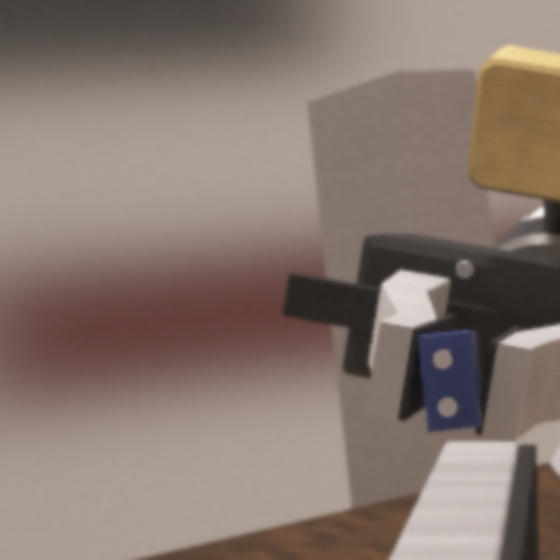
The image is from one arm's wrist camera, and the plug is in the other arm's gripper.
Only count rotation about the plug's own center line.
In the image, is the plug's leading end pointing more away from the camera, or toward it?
Toward

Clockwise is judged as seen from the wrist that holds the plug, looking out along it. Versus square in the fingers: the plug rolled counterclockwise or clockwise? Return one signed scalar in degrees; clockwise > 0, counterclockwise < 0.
16
